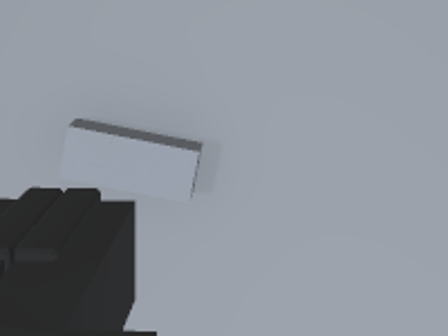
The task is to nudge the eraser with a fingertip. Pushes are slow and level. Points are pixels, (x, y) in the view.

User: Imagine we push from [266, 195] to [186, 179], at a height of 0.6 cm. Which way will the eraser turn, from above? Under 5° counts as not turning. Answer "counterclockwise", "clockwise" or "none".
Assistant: none
